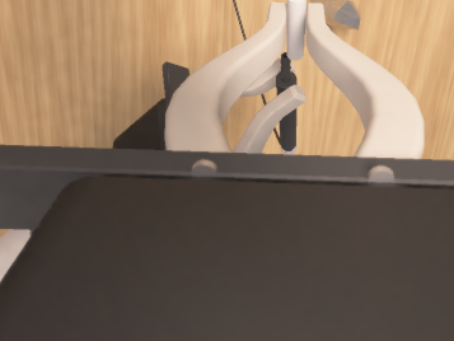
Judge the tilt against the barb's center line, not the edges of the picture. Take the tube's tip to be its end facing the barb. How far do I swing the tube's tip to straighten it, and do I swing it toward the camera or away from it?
4°, away from the camera

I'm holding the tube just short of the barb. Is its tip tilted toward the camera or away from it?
Toward the camera.

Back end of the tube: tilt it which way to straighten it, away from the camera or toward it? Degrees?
Toward the camera, 4°

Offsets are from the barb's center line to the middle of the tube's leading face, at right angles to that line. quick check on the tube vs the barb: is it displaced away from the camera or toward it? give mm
toward the camera, 2.7 mm

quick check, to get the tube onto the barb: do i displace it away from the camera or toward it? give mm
away from the camera, 2.7 mm

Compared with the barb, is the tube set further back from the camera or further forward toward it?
Further forward

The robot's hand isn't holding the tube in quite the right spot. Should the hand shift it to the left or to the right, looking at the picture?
It should shift it to the left.
